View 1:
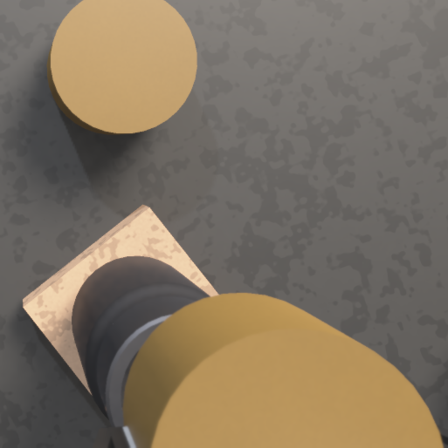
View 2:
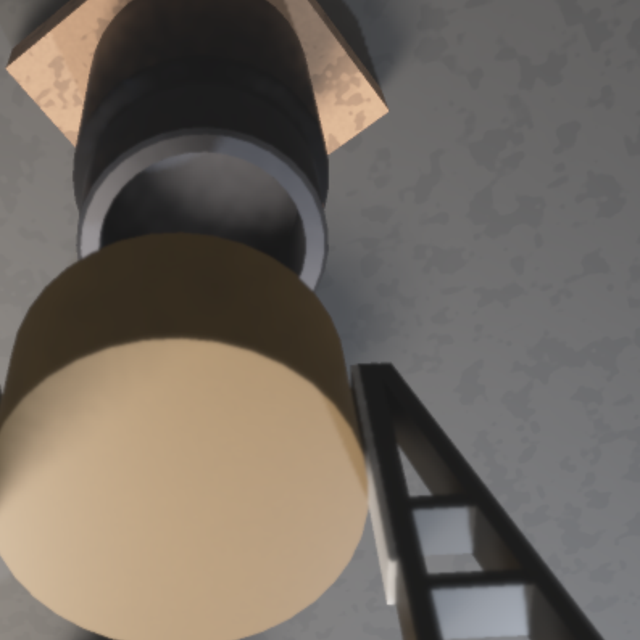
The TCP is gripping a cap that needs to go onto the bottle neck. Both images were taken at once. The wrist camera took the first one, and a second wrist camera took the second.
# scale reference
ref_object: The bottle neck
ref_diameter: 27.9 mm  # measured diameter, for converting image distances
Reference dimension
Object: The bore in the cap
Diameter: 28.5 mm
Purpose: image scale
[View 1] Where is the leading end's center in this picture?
x=241, y=412

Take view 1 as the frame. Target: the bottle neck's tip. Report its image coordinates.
x=188, y=397

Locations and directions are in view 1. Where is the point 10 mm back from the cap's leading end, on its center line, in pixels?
x=266, y=441

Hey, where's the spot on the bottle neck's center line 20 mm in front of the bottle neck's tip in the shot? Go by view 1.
x=223, y=447

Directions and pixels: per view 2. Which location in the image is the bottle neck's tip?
x=202, y=250

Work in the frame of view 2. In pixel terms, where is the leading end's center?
x=177, y=384

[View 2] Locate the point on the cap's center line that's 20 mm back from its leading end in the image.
x=176, y=504

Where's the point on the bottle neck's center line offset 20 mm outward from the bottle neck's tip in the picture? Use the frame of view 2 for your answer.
x=204, y=340

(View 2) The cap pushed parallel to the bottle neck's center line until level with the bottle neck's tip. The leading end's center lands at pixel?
x=178, y=290

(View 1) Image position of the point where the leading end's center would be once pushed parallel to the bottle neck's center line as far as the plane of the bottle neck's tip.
x=204, y=367

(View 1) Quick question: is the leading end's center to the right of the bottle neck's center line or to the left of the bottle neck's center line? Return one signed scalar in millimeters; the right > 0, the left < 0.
3

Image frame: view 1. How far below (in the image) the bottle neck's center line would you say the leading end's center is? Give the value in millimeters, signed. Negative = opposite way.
-5

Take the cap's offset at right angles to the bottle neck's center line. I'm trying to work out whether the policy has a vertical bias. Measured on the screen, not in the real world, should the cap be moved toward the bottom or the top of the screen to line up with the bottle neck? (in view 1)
Bottom
